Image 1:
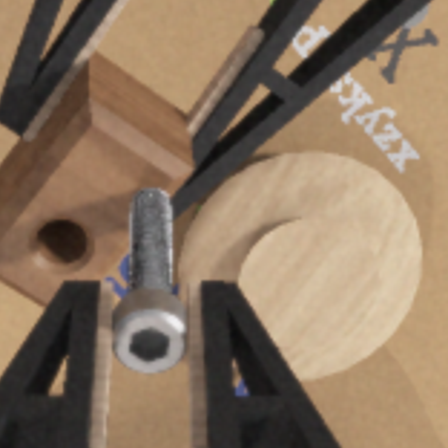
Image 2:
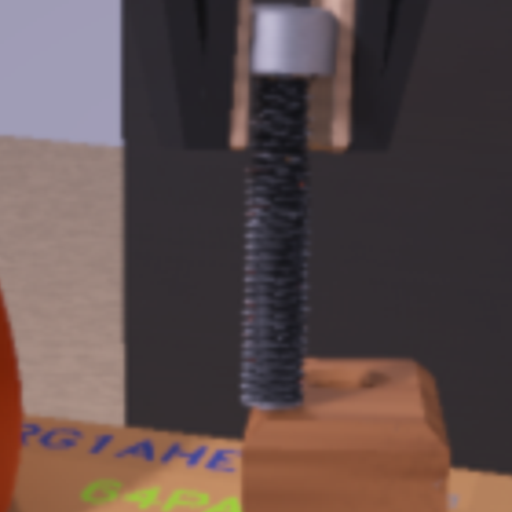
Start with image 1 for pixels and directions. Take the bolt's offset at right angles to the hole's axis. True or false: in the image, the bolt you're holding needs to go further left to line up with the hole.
True
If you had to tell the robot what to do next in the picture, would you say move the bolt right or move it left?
I'd say move it left.
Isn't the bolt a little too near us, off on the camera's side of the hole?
Yes
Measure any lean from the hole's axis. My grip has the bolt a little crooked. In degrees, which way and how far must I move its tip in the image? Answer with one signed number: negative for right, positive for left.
2°
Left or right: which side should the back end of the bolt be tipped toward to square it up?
Right
